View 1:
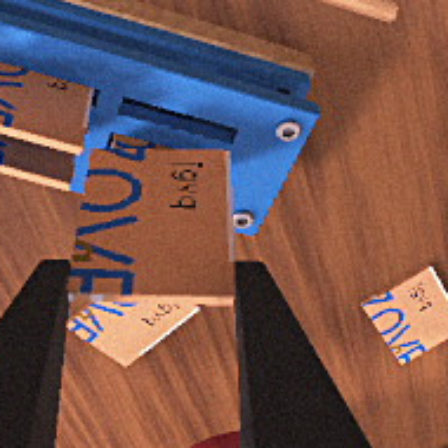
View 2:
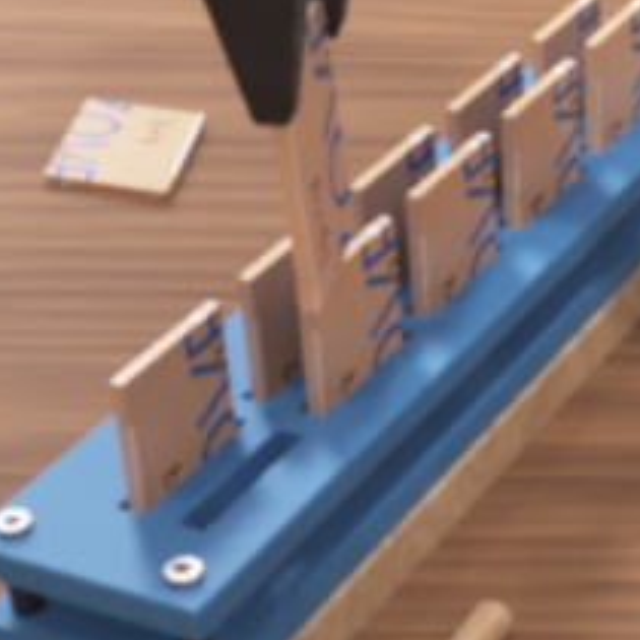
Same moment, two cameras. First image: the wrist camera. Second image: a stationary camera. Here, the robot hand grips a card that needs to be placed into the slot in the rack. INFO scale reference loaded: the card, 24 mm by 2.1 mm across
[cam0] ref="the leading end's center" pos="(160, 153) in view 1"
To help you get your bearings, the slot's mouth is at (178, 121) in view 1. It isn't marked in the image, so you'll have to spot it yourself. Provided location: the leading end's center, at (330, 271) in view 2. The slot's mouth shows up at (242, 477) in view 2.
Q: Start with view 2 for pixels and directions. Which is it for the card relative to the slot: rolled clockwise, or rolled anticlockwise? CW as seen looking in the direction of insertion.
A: Anticlockwise
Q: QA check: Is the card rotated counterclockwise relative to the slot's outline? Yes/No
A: Yes
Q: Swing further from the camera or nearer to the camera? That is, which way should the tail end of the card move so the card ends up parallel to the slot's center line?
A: Nearer
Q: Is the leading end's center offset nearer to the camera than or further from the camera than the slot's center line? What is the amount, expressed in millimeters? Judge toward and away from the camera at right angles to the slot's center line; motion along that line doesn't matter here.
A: Nearer, 0.9 mm
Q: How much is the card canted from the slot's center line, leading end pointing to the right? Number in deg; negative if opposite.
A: 3
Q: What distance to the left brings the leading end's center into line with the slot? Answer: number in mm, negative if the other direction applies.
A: 14.5
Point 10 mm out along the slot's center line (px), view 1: (178, 149)
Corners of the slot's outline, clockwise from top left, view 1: (123, 97), (238, 129), (231, 144), (118, 113)
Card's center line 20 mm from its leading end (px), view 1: (154, 238)
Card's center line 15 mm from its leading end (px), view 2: (313, 163)
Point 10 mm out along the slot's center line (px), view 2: (234, 414)
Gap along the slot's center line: 30.0 mm
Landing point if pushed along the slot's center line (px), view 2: (349, 469)
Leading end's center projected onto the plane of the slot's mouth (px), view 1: (164, 65)
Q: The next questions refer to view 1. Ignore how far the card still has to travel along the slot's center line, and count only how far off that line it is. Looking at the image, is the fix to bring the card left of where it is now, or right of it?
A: The fix is to bring it right.
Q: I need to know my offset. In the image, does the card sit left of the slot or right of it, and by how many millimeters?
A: Left of it, 3.3 mm
